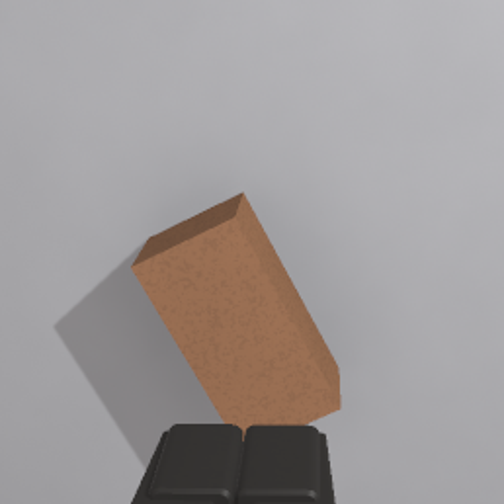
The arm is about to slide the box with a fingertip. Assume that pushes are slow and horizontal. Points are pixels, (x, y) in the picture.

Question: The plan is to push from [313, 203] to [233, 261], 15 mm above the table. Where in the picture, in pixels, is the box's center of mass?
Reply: [242, 321]

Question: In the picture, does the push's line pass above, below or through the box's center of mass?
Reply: Above it

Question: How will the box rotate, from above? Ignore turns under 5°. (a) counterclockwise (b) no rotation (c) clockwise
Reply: a
